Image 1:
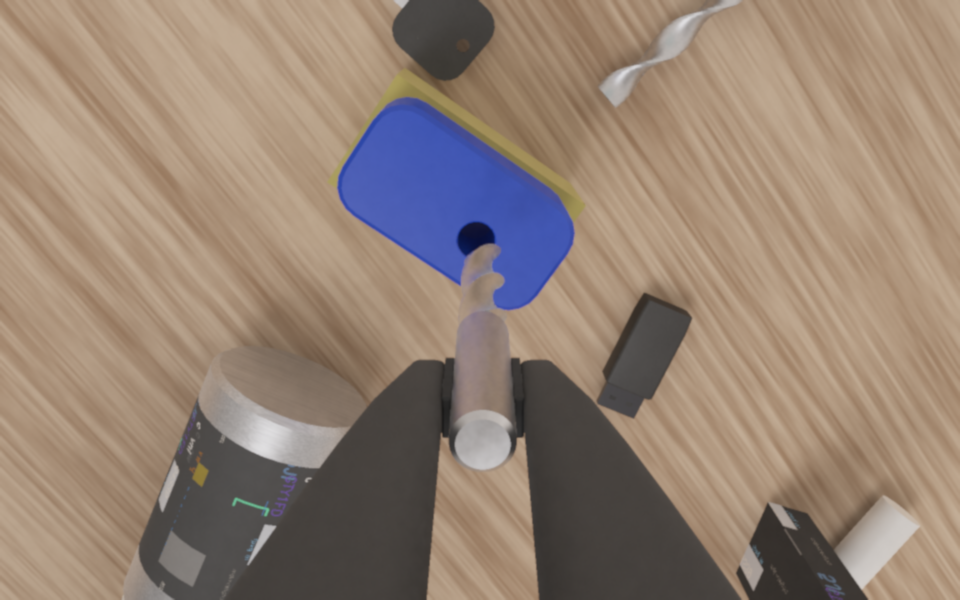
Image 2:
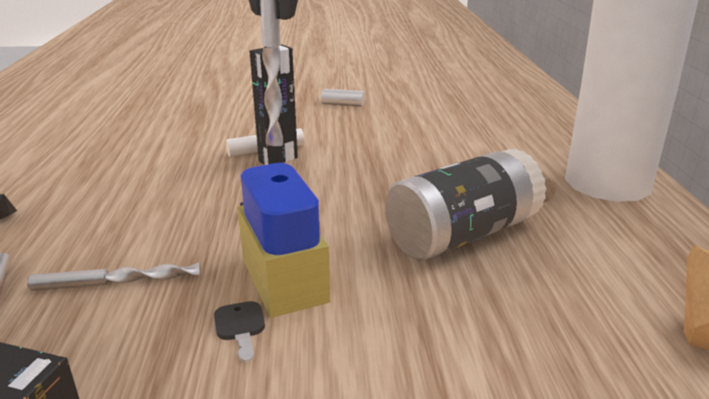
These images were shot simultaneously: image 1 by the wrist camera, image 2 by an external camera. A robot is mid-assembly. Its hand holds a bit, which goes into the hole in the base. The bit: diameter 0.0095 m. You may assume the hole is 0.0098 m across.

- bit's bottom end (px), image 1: (482, 256)
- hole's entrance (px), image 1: (476, 240)
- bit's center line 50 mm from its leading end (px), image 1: (482, 326)
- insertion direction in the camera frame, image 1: [-0.02, -0.28, 0.96]
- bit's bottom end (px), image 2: (274, 144)
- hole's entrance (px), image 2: (279, 178)
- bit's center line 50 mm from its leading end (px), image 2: (271, 55)
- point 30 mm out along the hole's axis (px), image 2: (276, 129)
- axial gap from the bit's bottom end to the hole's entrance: 21.2 mm
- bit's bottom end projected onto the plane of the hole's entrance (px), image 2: (276, 178)
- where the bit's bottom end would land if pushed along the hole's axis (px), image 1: (480, 236)
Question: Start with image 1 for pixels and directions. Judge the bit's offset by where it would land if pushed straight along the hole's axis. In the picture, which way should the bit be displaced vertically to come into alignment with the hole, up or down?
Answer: Down
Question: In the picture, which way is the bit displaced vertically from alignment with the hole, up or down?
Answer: Up
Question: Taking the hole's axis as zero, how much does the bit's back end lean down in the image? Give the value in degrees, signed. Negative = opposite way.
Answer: +1
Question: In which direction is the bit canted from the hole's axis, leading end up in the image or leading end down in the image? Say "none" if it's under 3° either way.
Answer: none
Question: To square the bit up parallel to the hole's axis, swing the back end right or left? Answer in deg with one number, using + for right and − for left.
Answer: +1
